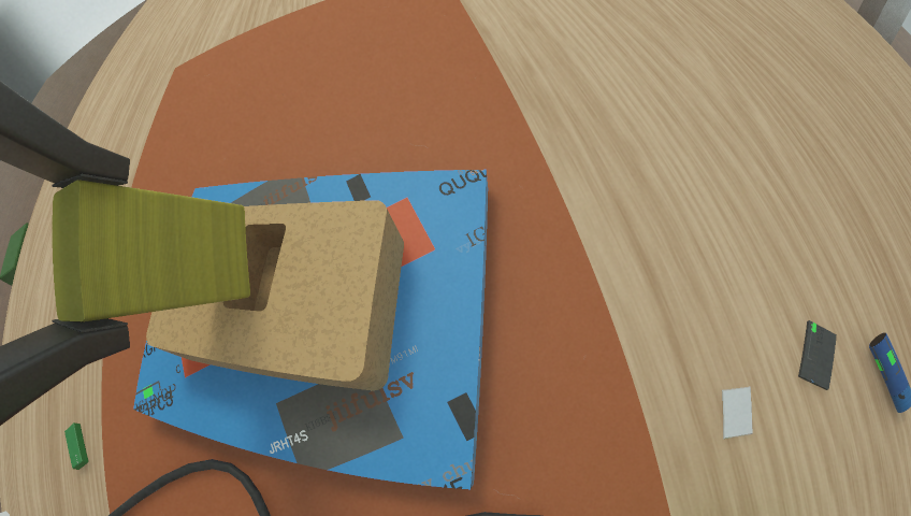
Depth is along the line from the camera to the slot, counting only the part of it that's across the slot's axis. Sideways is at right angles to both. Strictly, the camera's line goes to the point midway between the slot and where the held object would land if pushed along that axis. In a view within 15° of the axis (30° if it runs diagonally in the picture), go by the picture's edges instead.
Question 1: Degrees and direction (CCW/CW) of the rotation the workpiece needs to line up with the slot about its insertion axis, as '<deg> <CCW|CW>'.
6 CW

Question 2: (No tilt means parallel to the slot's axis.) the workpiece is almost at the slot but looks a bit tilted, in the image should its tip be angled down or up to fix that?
its tip should be angled down.

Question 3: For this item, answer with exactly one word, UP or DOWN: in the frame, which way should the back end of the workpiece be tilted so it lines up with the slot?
UP

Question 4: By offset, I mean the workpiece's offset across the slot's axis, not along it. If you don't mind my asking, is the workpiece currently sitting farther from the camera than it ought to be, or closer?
farther

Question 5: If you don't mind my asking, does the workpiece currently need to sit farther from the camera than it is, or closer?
closer

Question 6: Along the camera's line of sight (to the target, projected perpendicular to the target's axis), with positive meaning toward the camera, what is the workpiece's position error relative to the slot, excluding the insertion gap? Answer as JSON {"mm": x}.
{"mm": -7.1}

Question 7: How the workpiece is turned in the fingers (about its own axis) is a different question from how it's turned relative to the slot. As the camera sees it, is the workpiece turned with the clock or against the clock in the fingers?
against
